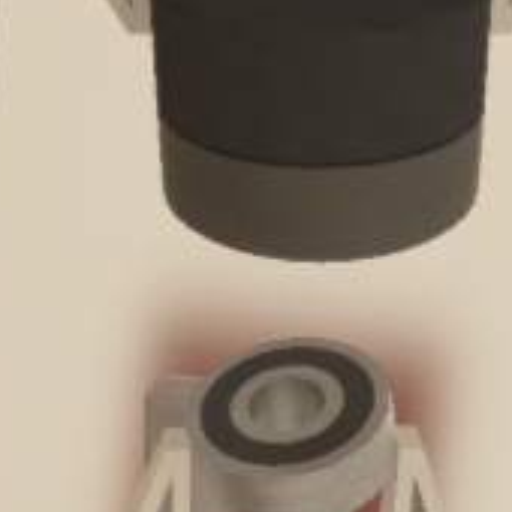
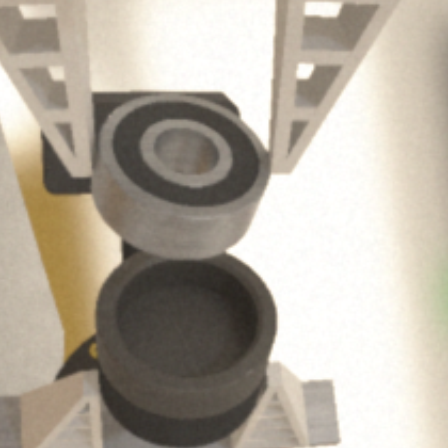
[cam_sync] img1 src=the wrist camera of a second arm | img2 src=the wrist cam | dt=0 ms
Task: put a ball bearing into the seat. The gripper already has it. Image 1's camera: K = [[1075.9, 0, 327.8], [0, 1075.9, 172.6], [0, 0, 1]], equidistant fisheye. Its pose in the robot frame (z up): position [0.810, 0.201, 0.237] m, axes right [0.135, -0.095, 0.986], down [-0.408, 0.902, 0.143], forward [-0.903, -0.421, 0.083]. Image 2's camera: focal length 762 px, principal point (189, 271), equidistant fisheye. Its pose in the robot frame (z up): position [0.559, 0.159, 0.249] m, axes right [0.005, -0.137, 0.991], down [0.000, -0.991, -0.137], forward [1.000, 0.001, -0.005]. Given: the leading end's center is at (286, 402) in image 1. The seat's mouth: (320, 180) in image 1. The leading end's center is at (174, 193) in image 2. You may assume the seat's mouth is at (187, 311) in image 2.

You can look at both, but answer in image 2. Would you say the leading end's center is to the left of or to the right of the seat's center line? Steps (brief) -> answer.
Leading end at (174, 193), seat at (187, 311)
Gap along the axis ≈ 31.1 mm
Pushed straight in, it lands at (164, 309)
Its miss has a component of 22.9 px to the left
Scale that way ≈ 5.32 px/mm
Offset = 22.9 / 5.32 = 4.3 mm
Answer: Left
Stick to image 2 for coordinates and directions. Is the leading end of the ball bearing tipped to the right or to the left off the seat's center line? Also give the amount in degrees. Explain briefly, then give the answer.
Leading end at (174, 193)
10 mm back along its center line: (187, 147)
If it were straight, that would be at (178, 145)
The difference has a component of 9.6 px to the right
At about 6.8 px/mm, that's 9.6 / 6.8 = 1.4 mm
Its tail end leans asin(1.4 / 10) = 8° that way, so its leading end points to the left
Answer: Left, 8 degrees
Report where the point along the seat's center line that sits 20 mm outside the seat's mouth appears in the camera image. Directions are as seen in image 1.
(320, 328)
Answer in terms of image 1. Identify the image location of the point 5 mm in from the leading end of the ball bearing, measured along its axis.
(292, 431)
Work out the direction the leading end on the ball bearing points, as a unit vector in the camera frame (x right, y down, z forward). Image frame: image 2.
[-0.21, 0.59, 0.78]
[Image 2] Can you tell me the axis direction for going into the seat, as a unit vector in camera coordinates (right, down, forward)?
[-0.07, 0.62, 0.78]
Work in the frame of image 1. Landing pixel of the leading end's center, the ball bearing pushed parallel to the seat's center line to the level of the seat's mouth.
(281, 183)
